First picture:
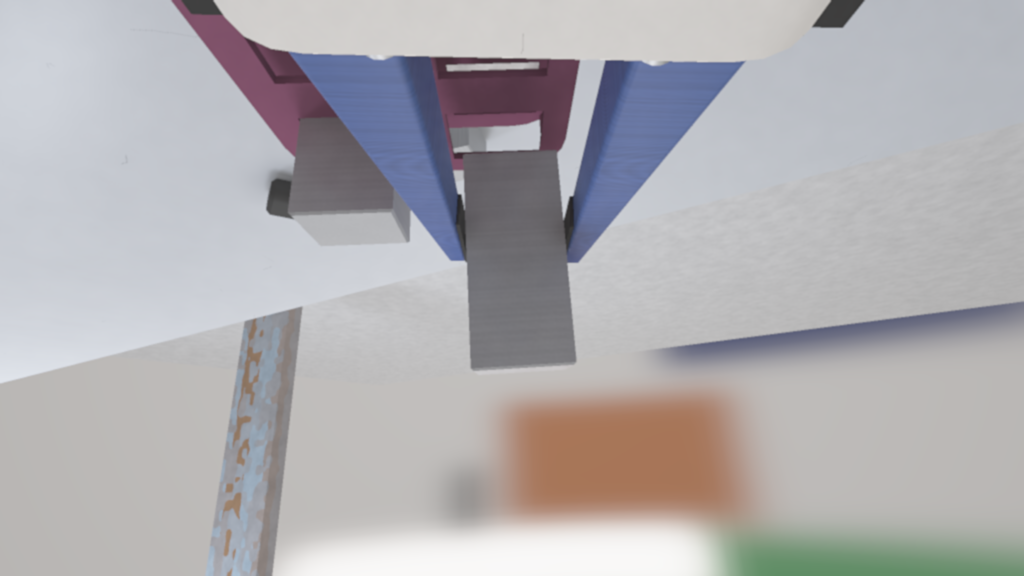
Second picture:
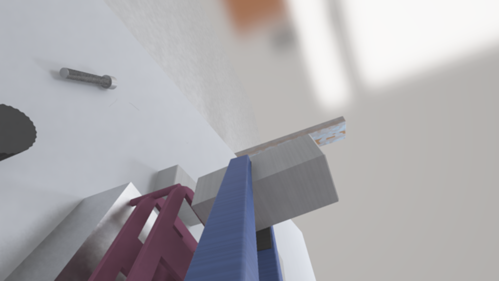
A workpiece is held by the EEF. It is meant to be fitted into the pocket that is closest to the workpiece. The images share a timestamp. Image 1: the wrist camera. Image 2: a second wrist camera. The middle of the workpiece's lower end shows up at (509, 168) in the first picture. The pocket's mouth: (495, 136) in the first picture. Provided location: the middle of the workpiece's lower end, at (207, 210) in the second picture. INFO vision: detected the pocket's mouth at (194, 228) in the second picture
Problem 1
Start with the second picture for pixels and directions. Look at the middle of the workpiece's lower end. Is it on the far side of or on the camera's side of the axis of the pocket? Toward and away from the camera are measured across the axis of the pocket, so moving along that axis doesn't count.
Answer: Far side

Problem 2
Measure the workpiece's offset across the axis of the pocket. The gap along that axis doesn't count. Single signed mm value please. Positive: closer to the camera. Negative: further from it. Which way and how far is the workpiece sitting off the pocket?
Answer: -1

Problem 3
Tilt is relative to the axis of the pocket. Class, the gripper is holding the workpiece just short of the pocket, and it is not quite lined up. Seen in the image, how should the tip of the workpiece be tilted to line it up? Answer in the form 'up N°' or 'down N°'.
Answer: up 4°

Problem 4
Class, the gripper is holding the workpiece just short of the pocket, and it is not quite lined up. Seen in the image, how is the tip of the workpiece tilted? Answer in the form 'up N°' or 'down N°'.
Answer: down 4°

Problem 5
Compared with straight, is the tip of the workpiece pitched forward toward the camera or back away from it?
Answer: The tip is pitched forward toward the camera.

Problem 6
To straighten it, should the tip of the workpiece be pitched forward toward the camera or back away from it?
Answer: The tip should be pitched back away from the camera.

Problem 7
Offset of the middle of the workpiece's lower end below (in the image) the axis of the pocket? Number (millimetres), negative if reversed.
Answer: -8

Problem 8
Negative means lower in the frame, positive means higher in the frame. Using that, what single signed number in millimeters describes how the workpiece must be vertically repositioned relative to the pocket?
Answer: -8 mm

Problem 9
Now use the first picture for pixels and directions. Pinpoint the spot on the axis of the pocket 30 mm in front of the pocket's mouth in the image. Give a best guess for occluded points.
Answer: (498, 209)

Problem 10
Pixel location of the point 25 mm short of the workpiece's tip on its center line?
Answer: (513, 231)

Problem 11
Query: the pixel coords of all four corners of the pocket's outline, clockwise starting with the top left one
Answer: (444, 113), (543, 110), (539, 156), (454, 159)

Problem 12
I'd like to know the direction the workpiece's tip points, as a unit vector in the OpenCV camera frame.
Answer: [-0.06, -0.97, 0.25]

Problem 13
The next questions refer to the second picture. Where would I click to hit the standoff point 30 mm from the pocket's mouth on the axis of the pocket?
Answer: (240, 214)

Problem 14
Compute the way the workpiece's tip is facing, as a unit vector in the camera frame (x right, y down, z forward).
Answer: [-0.92, 0.38, 0.10]

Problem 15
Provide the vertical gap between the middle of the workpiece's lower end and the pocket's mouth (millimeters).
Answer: 10

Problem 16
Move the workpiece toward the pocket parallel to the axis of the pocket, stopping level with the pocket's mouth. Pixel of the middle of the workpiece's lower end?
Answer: (192, 215)

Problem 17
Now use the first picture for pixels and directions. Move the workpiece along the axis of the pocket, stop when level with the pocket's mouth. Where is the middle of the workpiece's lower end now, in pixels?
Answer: (508, 146)
